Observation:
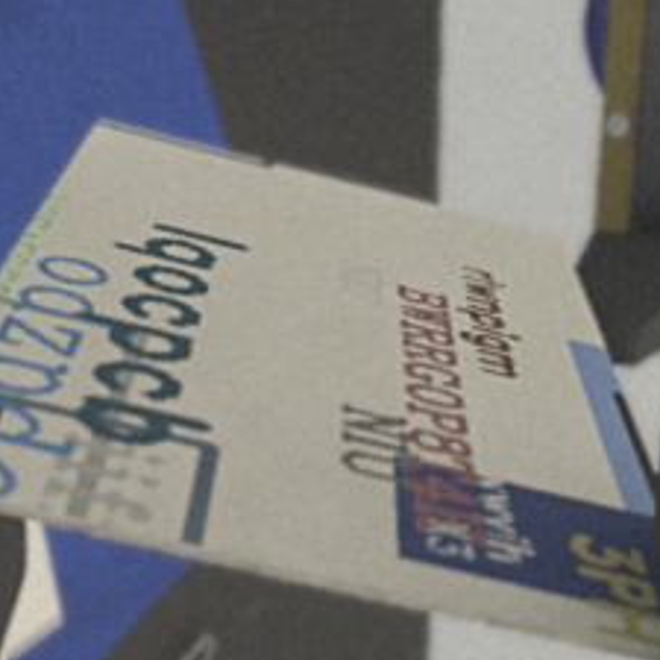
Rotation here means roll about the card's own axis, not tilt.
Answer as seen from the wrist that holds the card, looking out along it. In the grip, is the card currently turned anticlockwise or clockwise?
Clockwise

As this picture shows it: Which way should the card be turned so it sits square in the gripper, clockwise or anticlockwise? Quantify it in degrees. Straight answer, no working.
14 deg anticlockwise

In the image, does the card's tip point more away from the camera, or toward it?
Away
